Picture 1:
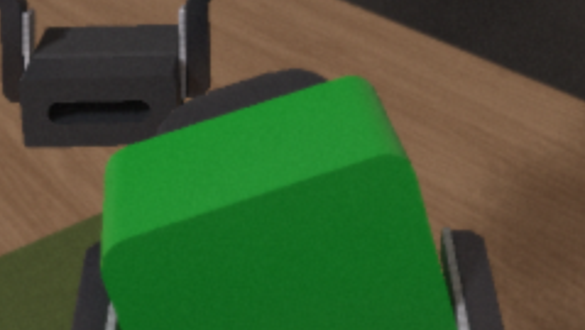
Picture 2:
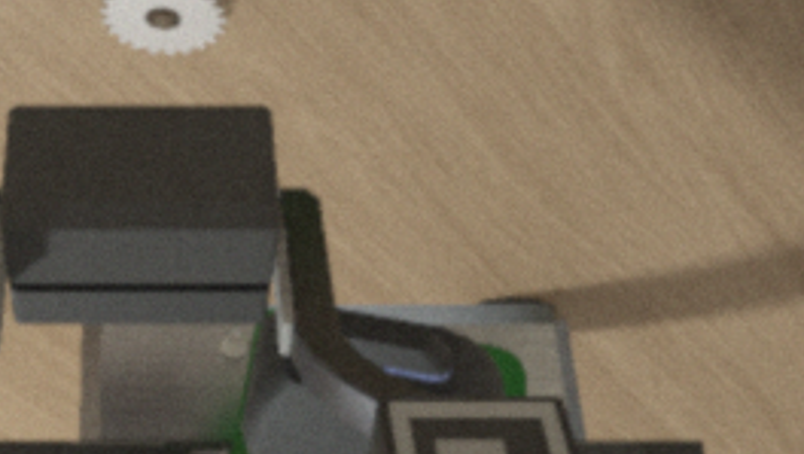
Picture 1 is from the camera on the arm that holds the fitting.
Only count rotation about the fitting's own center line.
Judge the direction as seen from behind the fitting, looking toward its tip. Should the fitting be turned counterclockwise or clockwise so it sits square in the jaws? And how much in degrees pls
Clockwise, 14°

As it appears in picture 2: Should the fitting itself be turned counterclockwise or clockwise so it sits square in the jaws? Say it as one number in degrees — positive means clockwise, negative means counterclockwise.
-14

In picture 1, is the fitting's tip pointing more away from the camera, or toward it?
Away
